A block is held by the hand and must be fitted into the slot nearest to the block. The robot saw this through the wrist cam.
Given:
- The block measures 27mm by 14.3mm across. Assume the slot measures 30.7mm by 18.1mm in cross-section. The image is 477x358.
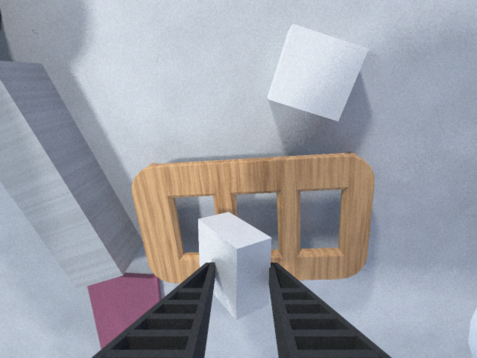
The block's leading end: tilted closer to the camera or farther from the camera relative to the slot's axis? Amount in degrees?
farther, 18 degrees
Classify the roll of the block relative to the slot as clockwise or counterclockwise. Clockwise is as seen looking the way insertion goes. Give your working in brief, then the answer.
Across its leading end, its midline runs from (199, 249) to (228, 240)
Matched to the slot, that would run from (199, 251) to (228, 238)
So it's rolled about 7° clockwise
So: clockwise
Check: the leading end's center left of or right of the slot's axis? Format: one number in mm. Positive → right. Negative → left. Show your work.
Leading end at (214, 244), slot at (196, 229)
Gap along the axis ≈ 8.8 mm
Pushed straight in, it lands at (217, 233)
Its miss has a component of 20.9 px right
Scale that way ≈ 2.19 px/mm
Offset = 20.9 / 2.19 = 9.5 mm
So: 9.5
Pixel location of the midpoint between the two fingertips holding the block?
(241, 269)
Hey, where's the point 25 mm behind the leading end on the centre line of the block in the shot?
(247, 273)
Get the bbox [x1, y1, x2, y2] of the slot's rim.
[171, 197, 219, 257]
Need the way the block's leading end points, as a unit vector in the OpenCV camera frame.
[-0.56, -0.21, 0.80]
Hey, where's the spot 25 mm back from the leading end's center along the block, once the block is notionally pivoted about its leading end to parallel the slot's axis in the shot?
(203, 287)
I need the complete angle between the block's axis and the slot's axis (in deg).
37 degrees
